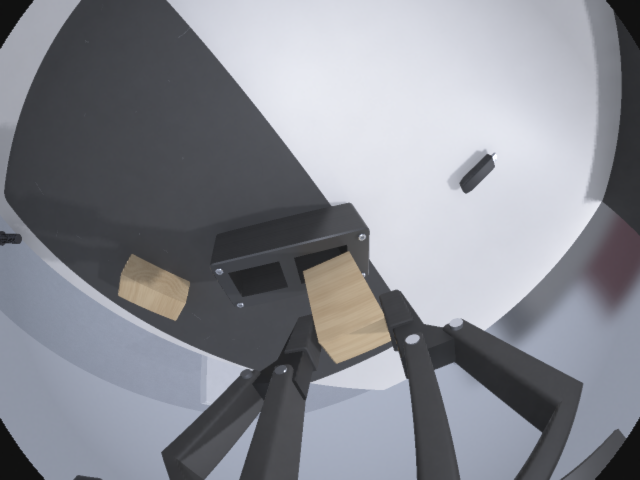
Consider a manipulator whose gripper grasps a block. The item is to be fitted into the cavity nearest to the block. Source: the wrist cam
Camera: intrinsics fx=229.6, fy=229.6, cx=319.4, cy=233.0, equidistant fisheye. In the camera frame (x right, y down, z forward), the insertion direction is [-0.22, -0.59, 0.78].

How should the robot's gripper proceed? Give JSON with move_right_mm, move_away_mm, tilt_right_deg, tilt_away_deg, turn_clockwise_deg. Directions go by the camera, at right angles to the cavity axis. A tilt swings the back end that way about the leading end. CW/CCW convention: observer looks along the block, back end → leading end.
{"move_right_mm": -3.4, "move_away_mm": -7.2, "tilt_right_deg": -1, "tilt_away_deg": 10, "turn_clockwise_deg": 12}

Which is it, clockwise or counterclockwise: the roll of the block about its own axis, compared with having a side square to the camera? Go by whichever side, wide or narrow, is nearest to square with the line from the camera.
Counterclockwise

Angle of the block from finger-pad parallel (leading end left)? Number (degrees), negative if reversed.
10

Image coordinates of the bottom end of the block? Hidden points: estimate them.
(331, 273)

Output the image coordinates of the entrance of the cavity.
(323, 265)

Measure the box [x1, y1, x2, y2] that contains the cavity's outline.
[293, 244, 348, 284]

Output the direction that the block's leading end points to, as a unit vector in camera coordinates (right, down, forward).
[-0.18, -0.45, 0.88]

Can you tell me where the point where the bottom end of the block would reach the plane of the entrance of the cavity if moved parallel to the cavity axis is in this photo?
(331, 271)

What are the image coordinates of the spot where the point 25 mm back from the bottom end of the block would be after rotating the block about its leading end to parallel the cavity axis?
(343, 305)
